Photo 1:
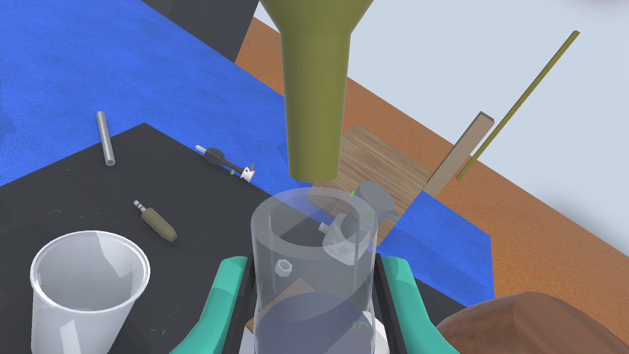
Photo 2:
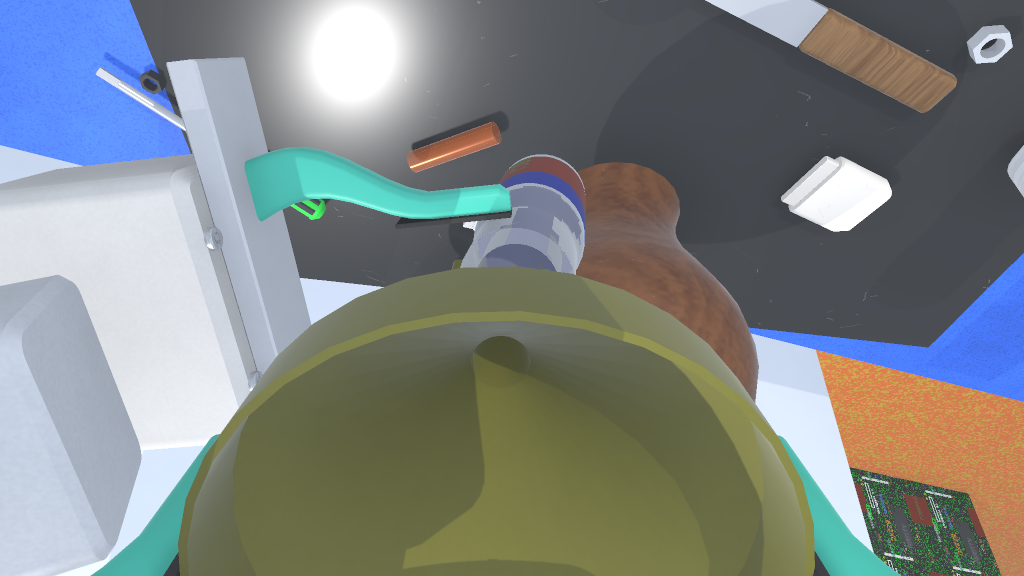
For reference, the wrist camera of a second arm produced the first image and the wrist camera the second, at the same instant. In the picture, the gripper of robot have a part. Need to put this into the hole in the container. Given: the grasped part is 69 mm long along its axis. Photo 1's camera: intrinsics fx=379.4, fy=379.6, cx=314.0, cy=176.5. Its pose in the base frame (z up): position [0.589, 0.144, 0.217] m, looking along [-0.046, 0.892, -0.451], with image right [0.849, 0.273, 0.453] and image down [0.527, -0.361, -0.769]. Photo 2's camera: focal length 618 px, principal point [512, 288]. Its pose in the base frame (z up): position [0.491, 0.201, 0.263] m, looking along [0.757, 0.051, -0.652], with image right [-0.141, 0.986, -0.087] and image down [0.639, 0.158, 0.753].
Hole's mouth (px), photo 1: [314, 217]
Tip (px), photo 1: [313, 173]
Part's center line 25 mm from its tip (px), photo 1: [315, 23]
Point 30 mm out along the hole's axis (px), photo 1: [314, 62]
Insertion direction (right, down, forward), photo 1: [0.00, 0.88, 0.47]
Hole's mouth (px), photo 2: [516, 284]
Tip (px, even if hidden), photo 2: [501, 304]
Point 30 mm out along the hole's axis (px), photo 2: [497, 349]
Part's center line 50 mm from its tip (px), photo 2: [500, 467]
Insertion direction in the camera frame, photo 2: [0.11, -0.37, 0.92]
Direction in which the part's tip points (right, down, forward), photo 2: [-0.01, -0.37, 0.93]
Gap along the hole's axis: 10.8 mm
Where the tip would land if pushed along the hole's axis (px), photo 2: [507, 284]
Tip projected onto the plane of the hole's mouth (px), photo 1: [313, 223]
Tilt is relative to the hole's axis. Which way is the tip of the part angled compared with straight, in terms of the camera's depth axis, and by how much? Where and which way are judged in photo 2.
Away from the camera, 2.1°
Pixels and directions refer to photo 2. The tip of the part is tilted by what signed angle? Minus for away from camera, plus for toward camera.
-2.1°
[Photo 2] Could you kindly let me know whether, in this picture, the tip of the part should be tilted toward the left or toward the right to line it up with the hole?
The tip should be tilted toward the right.
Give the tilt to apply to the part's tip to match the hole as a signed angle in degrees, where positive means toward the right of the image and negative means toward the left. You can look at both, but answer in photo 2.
+7.0°
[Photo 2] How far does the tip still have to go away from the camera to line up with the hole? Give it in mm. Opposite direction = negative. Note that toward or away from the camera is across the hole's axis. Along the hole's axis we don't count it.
-0.6
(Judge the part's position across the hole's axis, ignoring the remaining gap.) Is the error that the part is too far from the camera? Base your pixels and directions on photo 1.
No
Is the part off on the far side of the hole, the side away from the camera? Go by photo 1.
No
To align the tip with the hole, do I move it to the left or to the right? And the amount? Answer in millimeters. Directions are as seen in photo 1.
Right, 0.1 mm
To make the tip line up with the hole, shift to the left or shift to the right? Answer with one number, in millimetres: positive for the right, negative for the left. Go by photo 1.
0.1
